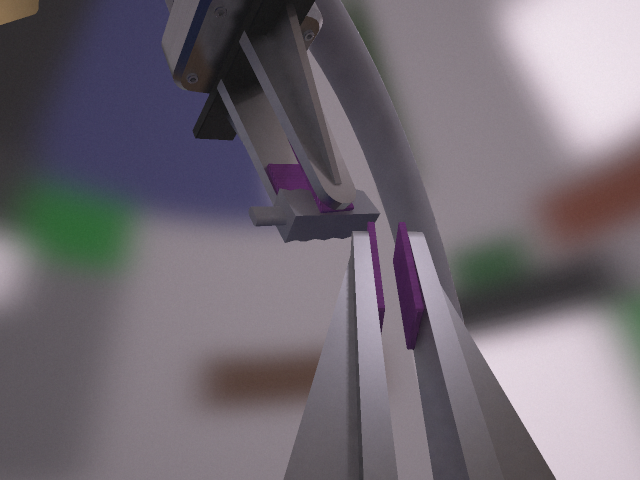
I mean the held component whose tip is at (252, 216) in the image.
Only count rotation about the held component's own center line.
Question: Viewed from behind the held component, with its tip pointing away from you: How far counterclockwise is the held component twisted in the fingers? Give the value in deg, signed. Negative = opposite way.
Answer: -18

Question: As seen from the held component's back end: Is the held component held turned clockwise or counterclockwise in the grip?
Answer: Clockwise

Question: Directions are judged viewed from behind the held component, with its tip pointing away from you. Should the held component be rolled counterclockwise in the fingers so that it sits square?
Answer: Yes
